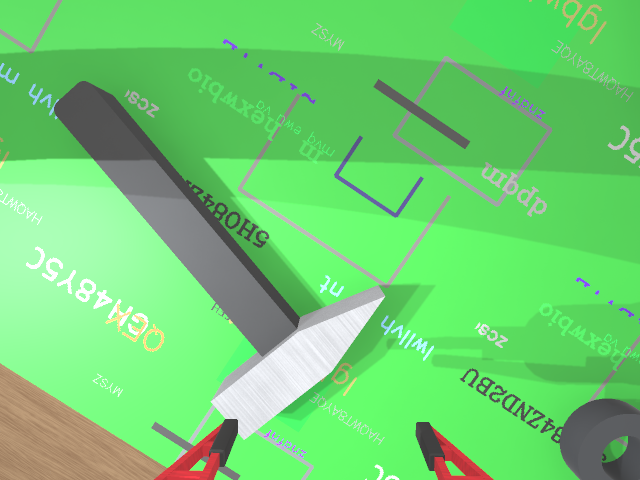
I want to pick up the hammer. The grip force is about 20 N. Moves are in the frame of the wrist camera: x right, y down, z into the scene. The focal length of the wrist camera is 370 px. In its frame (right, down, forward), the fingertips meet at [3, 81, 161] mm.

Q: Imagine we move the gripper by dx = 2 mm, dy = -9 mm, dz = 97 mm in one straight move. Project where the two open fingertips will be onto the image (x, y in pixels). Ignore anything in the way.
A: [271, 343] and [382, 345]

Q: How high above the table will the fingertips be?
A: -2 mm

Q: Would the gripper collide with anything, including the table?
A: Yes.

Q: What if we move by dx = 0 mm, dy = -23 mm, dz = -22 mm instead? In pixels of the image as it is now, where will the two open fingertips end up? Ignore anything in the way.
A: [225, 394] and [430, 397]
